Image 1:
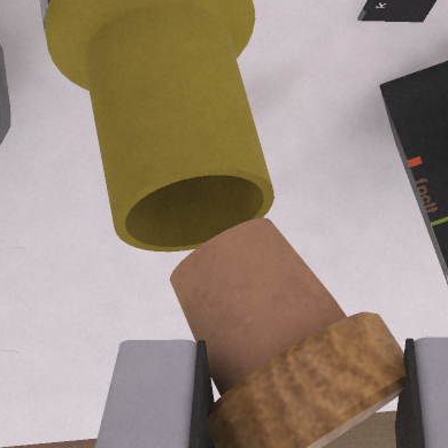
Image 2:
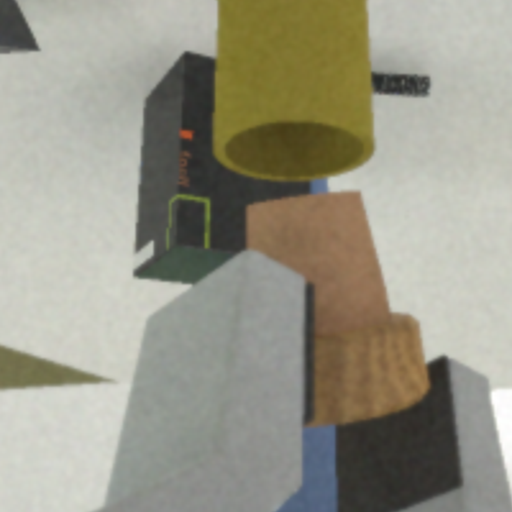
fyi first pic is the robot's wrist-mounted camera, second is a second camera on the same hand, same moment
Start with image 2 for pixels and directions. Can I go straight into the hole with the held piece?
Not yet. Swing the held piece's tail end 7 degrees left and 18 degrees toward the camera, pivoting on its leading end. Move the held piece 0.12 cm left and 0.19 cm toward the camera. Then push it straight in.
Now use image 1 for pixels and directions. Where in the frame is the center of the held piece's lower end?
(221, 251)
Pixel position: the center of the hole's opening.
(195, 212)
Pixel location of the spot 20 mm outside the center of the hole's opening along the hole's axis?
(227, 349)
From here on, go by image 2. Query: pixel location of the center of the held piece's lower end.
(303, 198)
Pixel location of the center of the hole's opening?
(294, 151)
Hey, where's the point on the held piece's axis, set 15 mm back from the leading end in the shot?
(318, 308)
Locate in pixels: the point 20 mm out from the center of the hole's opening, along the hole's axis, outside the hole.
(295, 293)
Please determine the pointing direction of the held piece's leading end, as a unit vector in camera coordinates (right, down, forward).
[-0.14, -0.99, 0.10]
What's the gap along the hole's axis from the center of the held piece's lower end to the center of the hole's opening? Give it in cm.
0.63 cm
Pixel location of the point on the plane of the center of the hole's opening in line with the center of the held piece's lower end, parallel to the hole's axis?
(303, 156)
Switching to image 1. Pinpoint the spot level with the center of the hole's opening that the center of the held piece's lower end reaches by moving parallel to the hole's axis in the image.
(211, 211)
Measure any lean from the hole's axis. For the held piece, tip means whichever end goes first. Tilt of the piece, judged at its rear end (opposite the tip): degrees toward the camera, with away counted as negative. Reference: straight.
-9°
